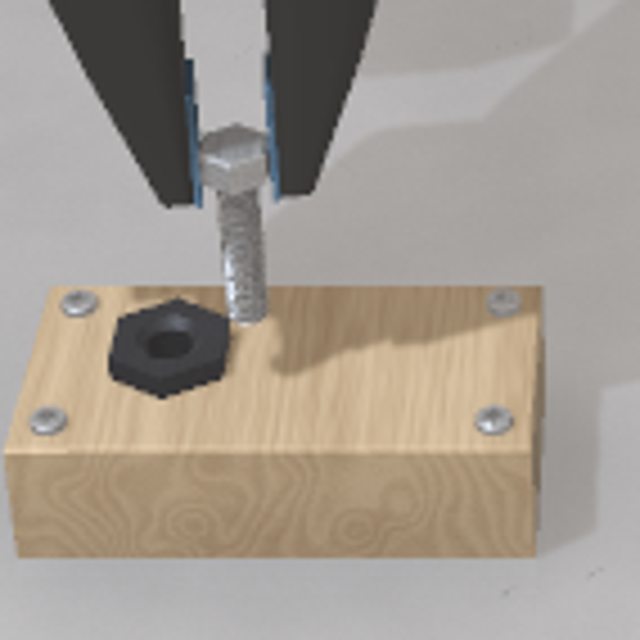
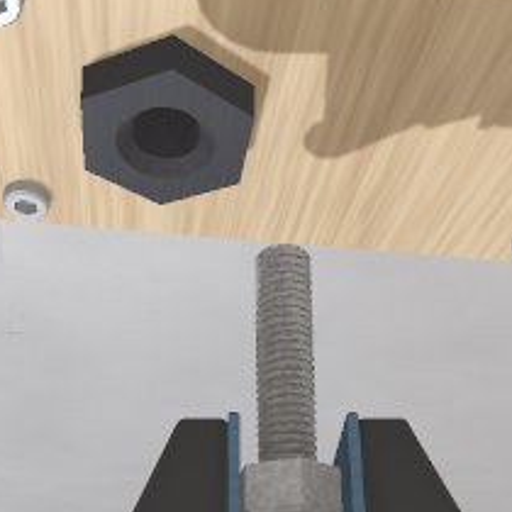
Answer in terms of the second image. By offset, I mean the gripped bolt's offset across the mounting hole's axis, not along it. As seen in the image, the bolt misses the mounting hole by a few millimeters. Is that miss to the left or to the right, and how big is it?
To the right, 11.9 mm

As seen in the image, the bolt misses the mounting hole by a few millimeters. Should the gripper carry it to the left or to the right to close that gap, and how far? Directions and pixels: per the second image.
To the left, 11.9 mm

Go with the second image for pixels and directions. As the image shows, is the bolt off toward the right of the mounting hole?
Yes

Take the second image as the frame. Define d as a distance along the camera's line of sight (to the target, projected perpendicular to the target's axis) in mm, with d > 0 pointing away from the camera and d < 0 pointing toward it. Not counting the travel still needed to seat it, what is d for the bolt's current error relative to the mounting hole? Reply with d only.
7.1

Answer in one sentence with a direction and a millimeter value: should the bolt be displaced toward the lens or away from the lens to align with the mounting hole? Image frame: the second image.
It should be displaced 7.1 mm toward the lens.
